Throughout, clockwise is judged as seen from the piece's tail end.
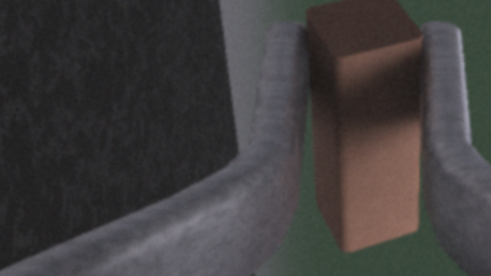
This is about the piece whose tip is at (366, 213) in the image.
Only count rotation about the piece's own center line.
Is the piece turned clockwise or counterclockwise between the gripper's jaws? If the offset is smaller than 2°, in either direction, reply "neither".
counterclockwise
